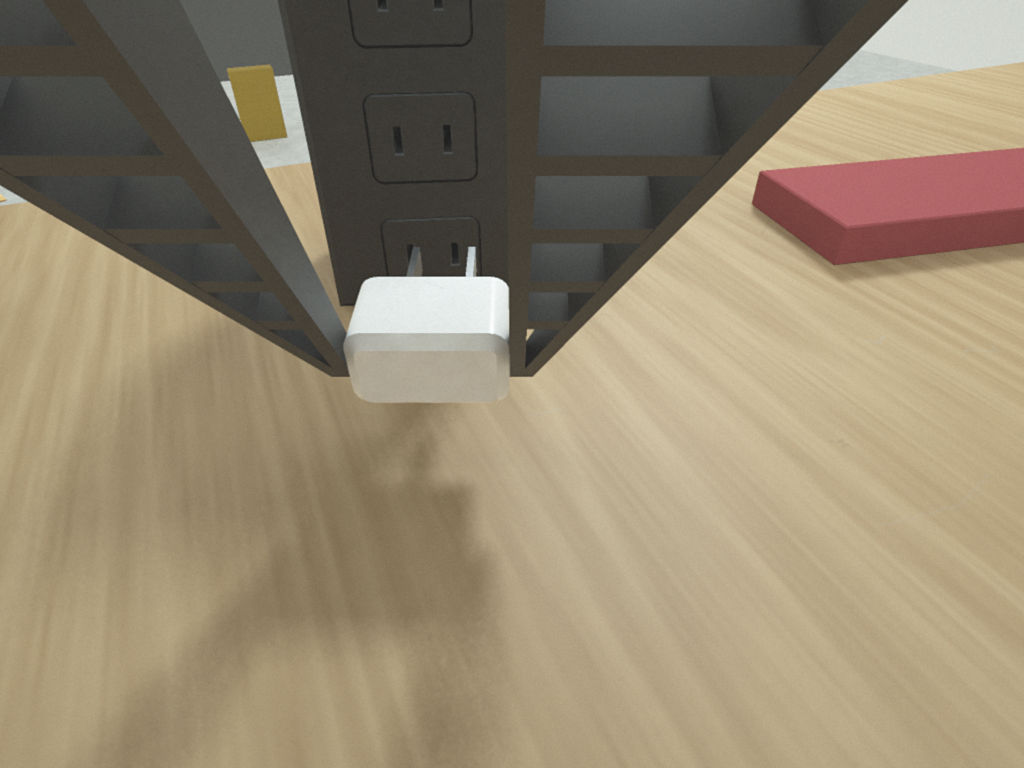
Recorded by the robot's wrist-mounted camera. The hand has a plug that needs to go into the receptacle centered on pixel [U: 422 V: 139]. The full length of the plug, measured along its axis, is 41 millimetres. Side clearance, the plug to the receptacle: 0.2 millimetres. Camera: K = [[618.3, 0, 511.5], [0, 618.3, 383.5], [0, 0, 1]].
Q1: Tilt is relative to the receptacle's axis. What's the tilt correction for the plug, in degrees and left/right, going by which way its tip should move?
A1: 4.4° left
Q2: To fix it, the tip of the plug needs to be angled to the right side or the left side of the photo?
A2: It needs to be angled to the left side.
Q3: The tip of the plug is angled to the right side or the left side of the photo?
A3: It is angled to the right side.
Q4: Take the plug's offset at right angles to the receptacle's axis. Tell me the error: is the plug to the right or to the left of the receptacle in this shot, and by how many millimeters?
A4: To the right, 6.5 millimeters
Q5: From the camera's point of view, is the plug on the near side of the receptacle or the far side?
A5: The far side.
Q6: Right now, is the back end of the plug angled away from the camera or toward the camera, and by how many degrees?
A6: Away from the camera, 5.2 degrees
